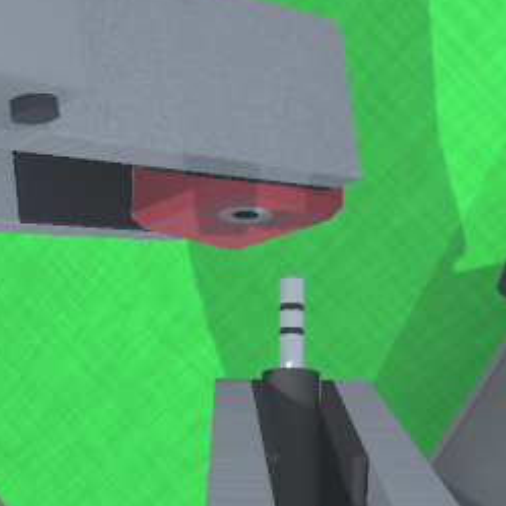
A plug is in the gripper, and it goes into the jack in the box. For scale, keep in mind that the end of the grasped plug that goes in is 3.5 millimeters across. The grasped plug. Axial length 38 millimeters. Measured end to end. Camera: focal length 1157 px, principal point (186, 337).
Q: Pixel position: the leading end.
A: (292, 277)
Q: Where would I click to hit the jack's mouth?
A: (245, 214)
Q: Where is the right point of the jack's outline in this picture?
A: (258, 214)
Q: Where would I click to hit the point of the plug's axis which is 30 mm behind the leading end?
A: (290, 487)
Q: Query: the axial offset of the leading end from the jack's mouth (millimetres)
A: 9 mm
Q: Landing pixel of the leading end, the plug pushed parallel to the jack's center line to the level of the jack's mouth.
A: (291, 214)
